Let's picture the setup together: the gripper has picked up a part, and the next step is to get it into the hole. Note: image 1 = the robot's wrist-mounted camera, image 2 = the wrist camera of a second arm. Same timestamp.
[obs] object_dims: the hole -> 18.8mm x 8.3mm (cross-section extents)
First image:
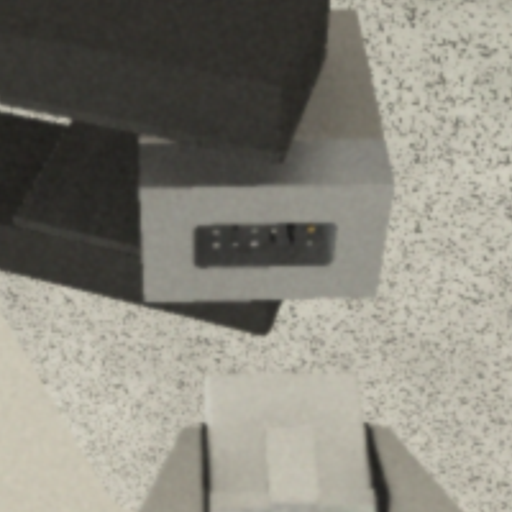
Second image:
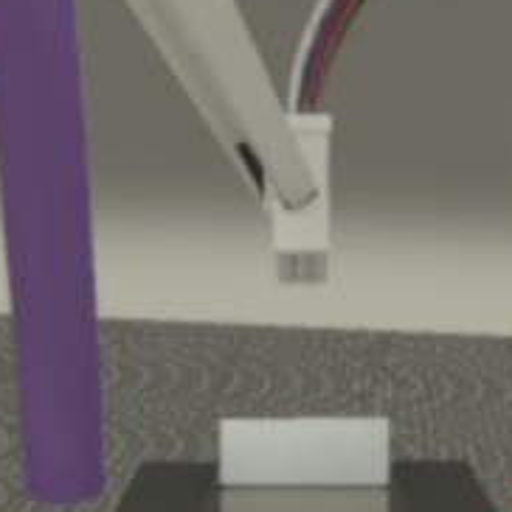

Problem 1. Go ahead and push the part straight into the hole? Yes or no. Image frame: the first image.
Yes. It's lined up and straight, so slide it straight in.

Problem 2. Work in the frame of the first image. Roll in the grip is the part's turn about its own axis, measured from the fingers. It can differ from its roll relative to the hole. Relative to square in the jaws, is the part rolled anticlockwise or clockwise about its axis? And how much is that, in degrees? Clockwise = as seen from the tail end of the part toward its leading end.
0 degrees

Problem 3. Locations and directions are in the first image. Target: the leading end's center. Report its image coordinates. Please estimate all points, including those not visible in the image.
[279, 390]

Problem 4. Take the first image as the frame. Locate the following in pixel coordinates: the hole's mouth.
[264, 245]

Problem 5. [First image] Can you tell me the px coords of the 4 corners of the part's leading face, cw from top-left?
[204, 373], [357, 369], [351, 407], [204, 411]

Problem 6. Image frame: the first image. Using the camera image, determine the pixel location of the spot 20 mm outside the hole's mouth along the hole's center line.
[276, 365]

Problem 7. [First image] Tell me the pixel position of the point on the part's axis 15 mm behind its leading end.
[289, 497]

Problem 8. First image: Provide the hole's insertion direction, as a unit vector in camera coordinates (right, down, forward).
[0.00, -0.79, 0.61]

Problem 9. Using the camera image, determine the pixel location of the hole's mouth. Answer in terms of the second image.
[304, 433]

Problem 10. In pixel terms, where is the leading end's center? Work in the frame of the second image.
[301, 268]

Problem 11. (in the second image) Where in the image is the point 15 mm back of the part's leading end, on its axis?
[301, 166]

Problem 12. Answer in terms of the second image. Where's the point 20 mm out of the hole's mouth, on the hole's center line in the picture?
[303, 296]

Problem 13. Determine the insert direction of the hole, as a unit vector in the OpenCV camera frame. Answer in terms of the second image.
[0.01, 1.00, -0.04]

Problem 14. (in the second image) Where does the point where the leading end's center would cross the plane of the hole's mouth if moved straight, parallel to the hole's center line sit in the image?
[302, 433]

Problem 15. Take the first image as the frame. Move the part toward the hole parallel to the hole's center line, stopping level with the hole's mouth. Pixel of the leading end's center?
[265, 244]
